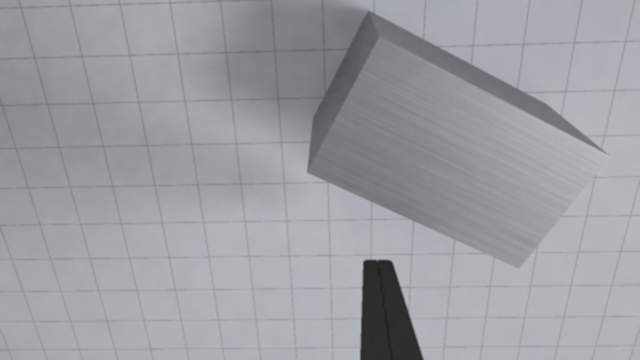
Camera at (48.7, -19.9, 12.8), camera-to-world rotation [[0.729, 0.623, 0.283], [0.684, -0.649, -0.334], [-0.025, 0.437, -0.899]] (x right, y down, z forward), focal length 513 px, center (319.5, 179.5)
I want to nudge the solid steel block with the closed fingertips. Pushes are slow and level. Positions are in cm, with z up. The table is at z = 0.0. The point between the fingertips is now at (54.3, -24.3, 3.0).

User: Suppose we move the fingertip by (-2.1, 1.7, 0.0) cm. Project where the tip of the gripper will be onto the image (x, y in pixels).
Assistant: (365, 161)

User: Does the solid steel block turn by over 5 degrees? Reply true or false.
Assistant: true
